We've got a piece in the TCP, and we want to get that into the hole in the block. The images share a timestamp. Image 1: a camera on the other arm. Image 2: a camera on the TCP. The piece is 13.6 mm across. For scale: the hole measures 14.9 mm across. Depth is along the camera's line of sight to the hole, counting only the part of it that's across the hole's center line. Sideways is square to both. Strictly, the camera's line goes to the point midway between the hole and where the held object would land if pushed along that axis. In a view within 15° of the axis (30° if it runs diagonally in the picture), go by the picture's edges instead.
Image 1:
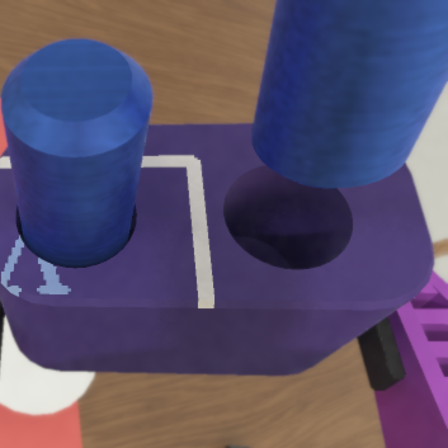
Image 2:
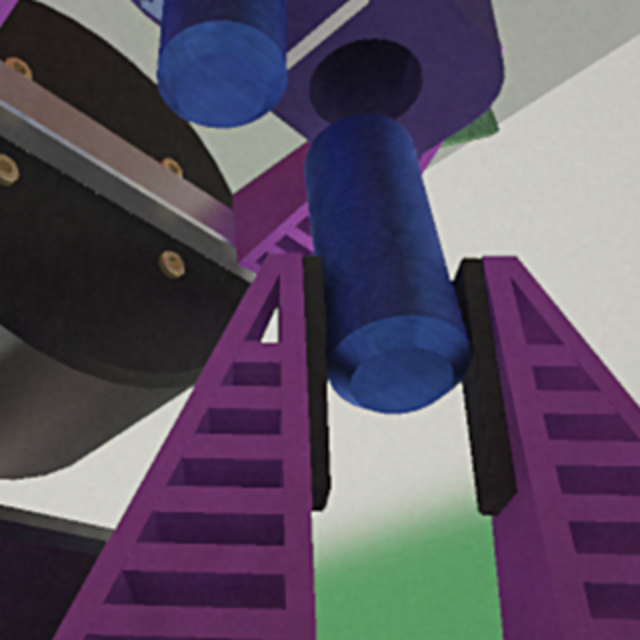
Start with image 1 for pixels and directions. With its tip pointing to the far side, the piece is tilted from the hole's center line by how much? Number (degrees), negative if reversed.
-4
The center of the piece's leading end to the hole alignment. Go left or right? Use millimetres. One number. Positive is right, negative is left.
+0.4
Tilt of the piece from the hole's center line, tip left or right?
Right
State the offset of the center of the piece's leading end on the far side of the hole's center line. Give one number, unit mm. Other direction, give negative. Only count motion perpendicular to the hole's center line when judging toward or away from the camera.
-1.6
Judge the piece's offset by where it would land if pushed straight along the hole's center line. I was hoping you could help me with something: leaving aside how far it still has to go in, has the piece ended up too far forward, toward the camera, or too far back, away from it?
forward
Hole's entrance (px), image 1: (287, 214)
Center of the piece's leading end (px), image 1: (322, 153)
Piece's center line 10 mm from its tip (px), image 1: (355, 55)
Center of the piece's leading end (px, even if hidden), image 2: (357, 154)
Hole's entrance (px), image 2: (365, 86)
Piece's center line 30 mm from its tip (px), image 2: (389, 321)
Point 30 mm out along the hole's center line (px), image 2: (380, 268)
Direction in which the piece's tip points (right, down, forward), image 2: [0.02, -0.76, 0.65]
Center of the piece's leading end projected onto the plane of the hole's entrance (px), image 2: (352, 86)
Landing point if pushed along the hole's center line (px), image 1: (277, 222)
